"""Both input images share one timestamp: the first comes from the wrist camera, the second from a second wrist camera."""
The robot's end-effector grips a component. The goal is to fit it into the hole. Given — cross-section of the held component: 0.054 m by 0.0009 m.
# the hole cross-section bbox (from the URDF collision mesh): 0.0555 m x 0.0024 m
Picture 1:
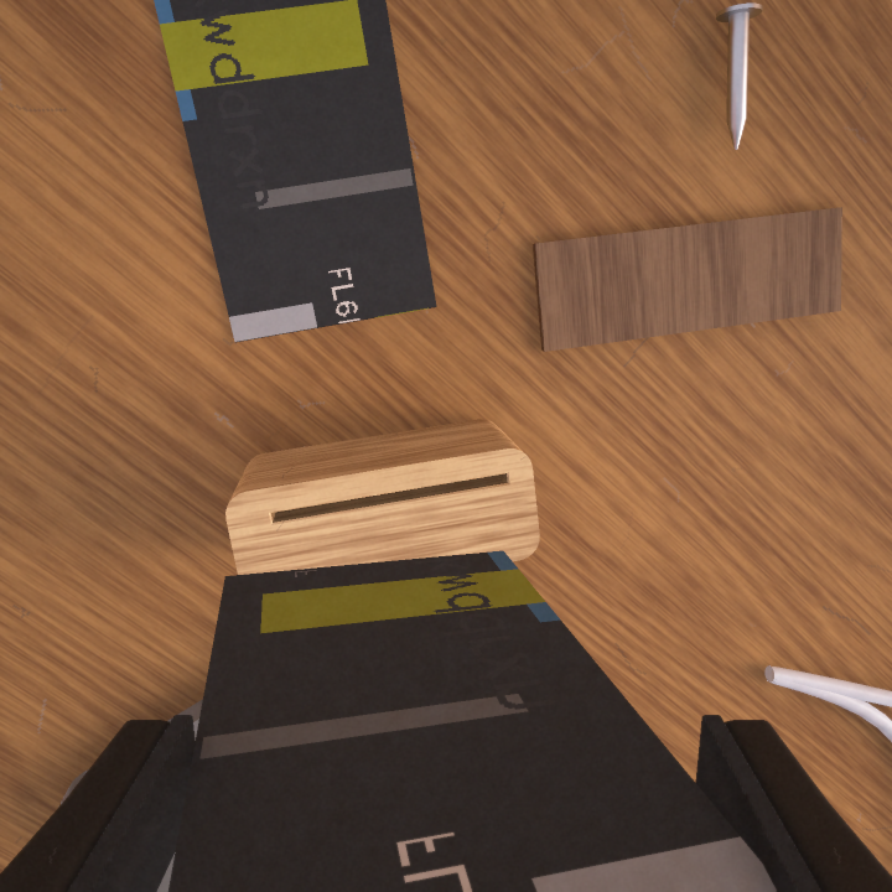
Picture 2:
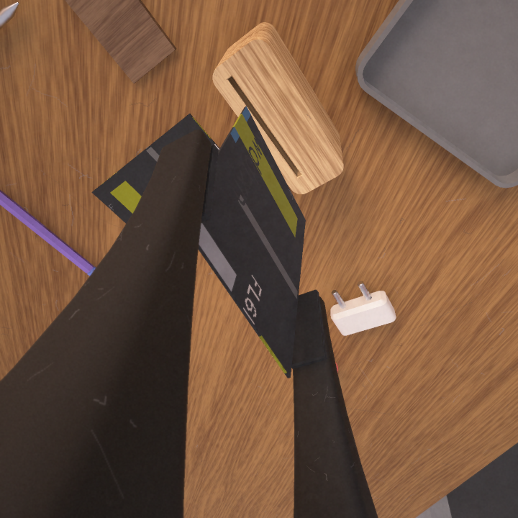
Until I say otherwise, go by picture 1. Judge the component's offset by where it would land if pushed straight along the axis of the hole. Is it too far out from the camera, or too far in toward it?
Too far out from the camera, 3.4 mm.
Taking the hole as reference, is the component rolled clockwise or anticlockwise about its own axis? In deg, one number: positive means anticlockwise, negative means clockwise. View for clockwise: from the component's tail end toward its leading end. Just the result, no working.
-7
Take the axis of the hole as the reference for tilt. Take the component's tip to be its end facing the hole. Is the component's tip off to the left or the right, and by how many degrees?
The left, 5°
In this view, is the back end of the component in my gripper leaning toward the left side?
No
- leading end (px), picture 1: (370, 564)
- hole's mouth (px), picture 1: (391, 498)
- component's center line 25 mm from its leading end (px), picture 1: (388, 622)
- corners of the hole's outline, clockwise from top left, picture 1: (270, 513), (506, 473), (507, 483), (272, 523)
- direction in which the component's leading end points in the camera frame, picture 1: [-0.23, -0.21, 0.95]
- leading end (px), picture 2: (277, 167)
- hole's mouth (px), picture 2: (266, 130)
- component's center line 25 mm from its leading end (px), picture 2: (270, 194)
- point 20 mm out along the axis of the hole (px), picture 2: (263, 149)
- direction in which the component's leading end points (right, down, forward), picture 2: [0.13, -0.57, 0.81]
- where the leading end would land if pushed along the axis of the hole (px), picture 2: (281, 138)
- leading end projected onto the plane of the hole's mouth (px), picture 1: (365, 516)
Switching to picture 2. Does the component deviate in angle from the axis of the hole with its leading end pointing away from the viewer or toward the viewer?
away
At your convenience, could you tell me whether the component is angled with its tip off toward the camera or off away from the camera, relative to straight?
Away
